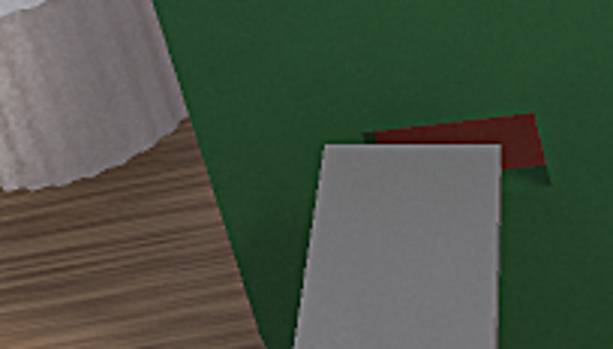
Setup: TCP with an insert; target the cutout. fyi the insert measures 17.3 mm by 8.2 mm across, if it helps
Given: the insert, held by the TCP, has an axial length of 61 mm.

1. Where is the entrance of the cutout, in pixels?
(456, 159)
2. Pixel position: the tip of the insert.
(414, 172)
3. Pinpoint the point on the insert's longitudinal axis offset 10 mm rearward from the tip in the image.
(406, 257)
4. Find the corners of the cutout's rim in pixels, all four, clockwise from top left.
(361, 132), (533, 112), (551, 186), (382, 205)
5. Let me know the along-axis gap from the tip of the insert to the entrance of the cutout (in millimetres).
4.6
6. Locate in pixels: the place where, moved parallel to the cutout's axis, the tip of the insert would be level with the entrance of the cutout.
(422, 142)
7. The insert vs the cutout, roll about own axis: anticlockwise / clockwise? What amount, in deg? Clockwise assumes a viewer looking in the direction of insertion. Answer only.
12° clockwise
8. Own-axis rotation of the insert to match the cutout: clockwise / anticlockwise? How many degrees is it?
12° anticlockwise
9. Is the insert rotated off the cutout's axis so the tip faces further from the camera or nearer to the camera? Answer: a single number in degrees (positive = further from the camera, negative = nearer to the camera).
-10
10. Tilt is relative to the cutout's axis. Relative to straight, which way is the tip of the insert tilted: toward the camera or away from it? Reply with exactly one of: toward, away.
toward
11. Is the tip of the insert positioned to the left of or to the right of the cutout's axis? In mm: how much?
3.9 mm left
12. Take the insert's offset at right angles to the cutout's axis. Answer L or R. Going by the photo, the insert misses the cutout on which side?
L
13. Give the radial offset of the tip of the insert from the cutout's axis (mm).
4.0
